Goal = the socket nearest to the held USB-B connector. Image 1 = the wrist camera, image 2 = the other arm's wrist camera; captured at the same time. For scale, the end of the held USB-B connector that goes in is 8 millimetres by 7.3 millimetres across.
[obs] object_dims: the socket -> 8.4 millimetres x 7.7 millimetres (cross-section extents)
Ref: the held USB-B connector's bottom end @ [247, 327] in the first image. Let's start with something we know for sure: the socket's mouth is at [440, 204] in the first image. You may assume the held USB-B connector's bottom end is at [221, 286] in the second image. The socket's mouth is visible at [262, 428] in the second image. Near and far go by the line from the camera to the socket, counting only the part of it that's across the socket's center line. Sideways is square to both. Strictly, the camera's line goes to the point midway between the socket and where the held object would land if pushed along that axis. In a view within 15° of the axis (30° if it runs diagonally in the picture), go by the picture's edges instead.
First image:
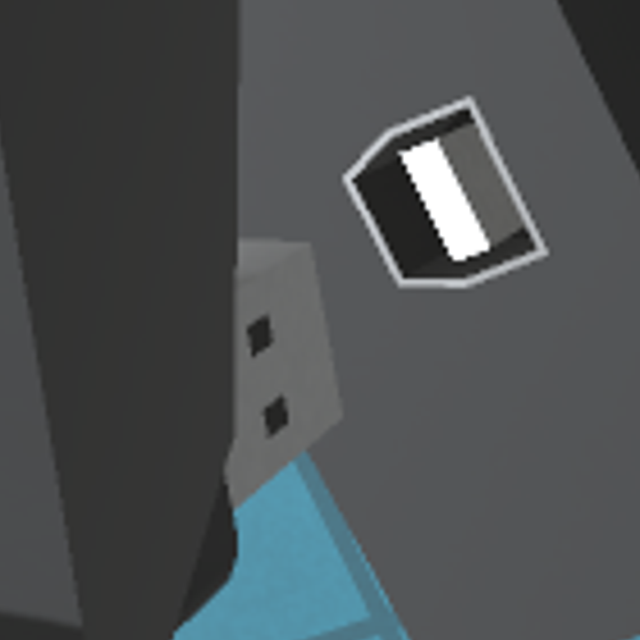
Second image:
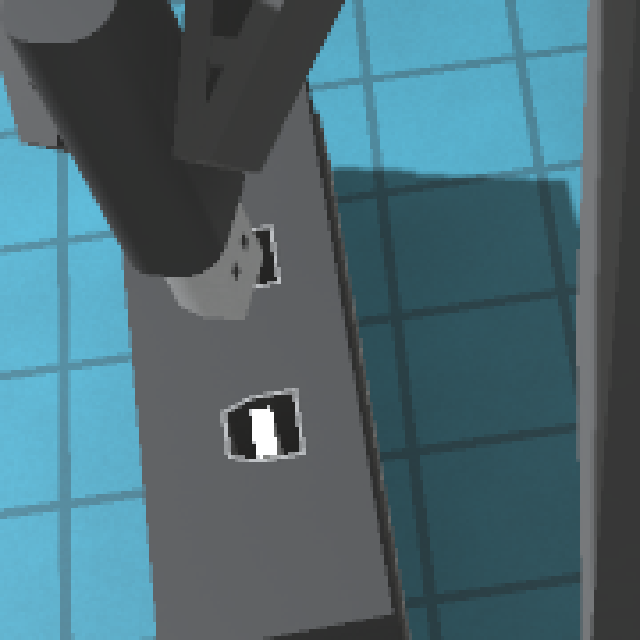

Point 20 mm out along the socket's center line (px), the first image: [289, 283]

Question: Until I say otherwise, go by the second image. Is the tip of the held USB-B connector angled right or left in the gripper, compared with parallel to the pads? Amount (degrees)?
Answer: Right, 4 degrees
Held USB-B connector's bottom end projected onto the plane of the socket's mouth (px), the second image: [264, 433]
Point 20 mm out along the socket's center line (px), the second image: [229, 315]
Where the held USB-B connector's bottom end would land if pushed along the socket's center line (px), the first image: [448, 216]
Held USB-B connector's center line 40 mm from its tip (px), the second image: [95, 28]

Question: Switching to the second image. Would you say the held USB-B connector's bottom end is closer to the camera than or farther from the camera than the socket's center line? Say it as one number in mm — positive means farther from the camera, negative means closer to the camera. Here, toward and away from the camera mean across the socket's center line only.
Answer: -0.8

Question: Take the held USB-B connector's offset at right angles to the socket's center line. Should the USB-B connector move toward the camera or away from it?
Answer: away

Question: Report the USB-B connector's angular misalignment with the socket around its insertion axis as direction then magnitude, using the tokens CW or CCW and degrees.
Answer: CW 21
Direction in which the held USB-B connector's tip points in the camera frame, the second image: [0.17, 0.52, 0.84]
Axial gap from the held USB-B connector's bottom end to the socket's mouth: 25.6 mm

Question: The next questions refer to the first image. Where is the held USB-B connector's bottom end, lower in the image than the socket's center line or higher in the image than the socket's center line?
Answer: Lower
